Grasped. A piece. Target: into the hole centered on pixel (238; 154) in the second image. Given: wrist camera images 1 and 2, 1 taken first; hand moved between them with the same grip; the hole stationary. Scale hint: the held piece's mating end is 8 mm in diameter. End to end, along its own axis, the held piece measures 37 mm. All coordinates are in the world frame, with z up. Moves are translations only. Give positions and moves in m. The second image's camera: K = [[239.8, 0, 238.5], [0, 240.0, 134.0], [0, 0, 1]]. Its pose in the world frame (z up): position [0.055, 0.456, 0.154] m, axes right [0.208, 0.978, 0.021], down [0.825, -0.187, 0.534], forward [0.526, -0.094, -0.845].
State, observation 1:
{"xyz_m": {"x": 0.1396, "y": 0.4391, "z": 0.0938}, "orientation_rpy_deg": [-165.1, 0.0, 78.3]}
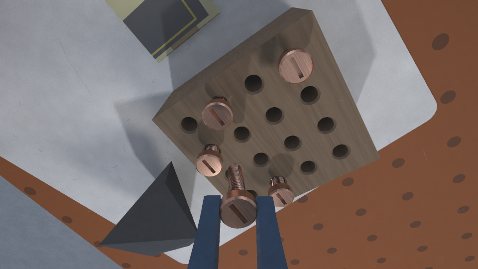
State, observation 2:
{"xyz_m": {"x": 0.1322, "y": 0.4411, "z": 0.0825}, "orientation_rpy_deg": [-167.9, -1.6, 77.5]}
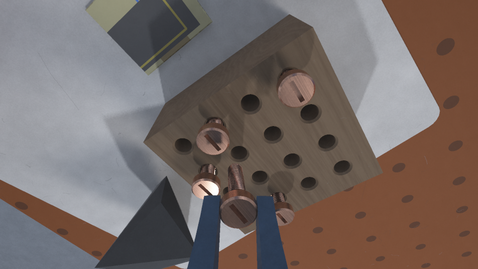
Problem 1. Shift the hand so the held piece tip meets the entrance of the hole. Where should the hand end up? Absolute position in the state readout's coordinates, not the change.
{"x": 0.1282, "y": 0.4442, "z": 0.0748}
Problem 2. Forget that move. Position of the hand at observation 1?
{"x": 0.1396, "y": 0.4391, "z": 0.0938}
